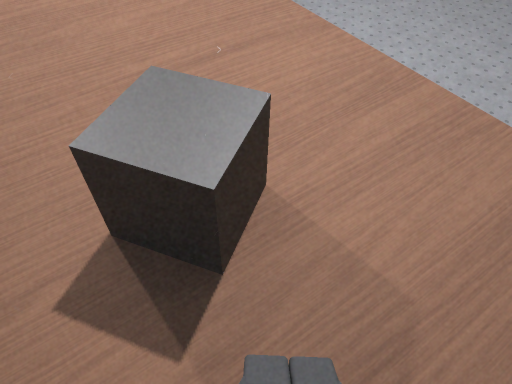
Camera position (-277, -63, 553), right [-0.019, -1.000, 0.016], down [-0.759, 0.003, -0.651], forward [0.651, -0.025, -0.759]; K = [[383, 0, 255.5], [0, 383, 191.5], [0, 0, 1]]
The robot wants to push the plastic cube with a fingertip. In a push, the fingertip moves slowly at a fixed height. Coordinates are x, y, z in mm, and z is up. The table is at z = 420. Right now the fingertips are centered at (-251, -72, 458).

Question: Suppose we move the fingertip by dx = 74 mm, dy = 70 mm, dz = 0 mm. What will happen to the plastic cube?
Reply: It slides, and turns clockwise by about 20° (seen from above).

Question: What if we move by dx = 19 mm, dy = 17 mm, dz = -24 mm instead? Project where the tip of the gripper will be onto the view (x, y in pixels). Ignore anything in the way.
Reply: (224, 330)
